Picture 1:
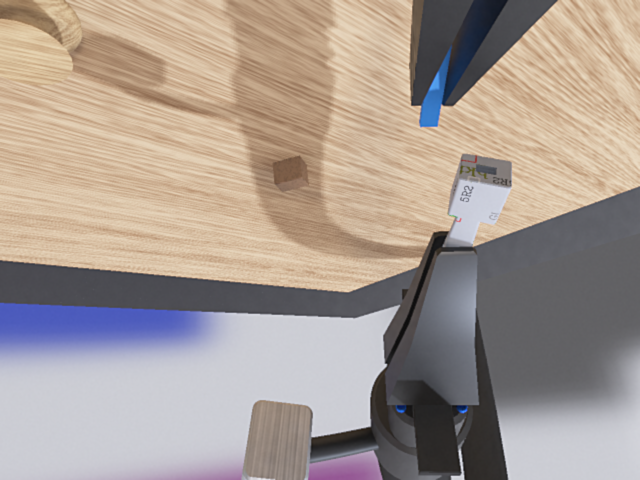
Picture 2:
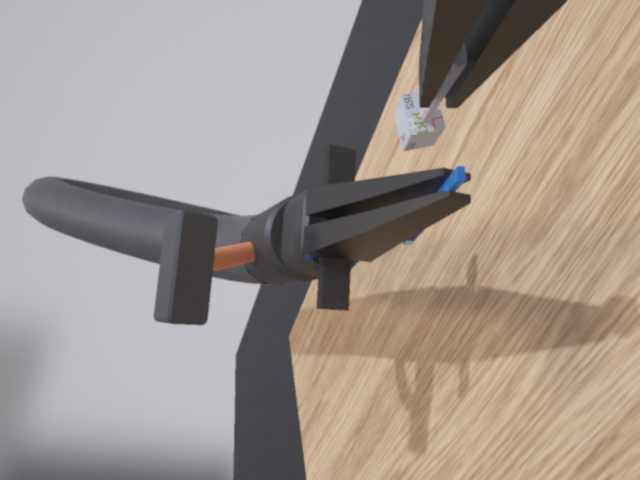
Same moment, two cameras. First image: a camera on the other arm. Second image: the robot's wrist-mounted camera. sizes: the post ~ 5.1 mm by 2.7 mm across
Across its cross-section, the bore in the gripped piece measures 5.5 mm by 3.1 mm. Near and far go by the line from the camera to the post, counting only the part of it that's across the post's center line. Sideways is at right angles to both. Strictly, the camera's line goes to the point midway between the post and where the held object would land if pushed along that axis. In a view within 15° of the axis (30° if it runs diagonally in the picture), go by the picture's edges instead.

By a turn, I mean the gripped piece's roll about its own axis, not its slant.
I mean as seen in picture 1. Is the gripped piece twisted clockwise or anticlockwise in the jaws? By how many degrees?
14 degrees clockwise
